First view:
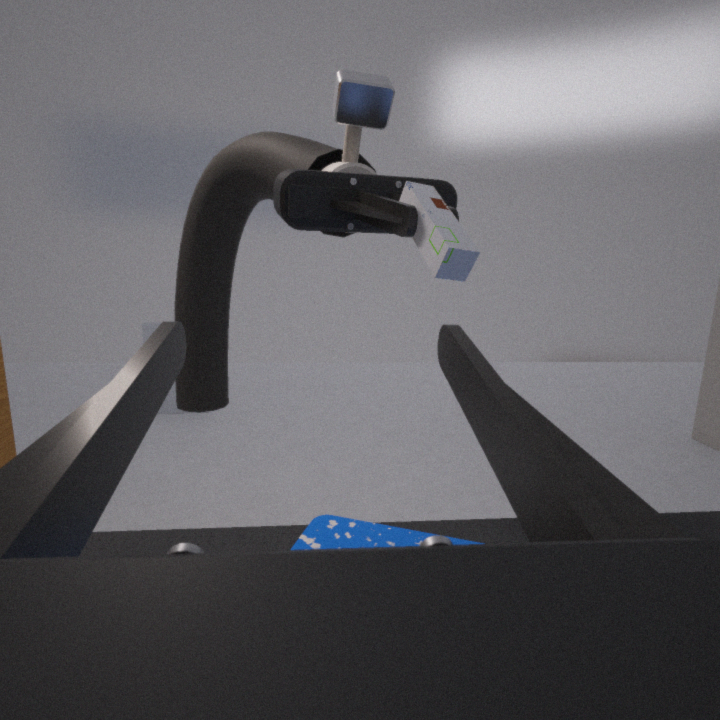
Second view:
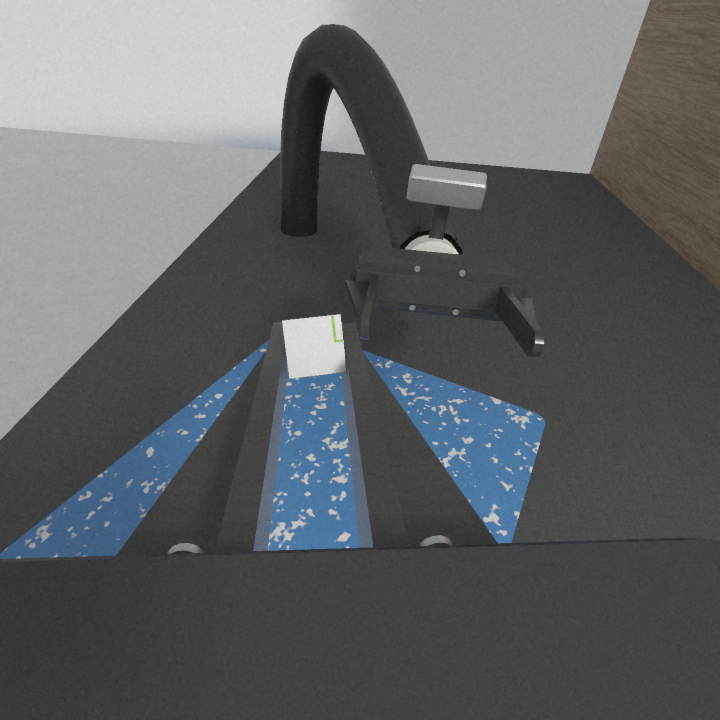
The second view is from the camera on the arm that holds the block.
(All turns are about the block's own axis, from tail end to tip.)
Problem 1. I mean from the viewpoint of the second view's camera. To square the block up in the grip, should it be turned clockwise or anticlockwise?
clockwise
